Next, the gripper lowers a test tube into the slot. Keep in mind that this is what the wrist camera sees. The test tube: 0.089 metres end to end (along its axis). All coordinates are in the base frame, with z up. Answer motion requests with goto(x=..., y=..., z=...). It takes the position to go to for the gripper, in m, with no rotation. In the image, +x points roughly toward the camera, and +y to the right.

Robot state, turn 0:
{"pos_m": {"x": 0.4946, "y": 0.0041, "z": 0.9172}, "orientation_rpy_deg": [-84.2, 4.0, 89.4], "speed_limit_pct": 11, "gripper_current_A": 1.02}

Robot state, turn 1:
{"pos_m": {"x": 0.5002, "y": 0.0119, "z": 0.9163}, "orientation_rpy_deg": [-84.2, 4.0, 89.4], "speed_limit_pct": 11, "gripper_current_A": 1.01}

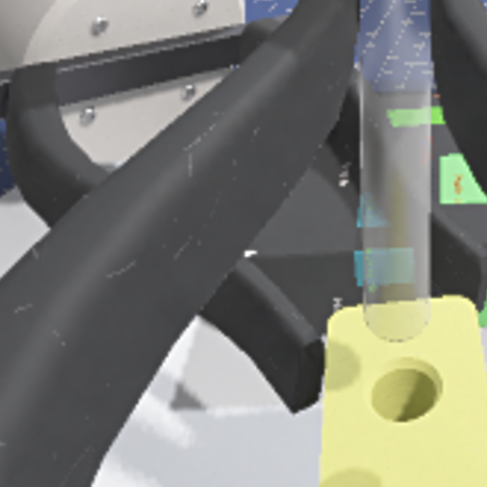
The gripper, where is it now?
{"x": 0.5002, "y": 0.0119, "z": 0.9163}
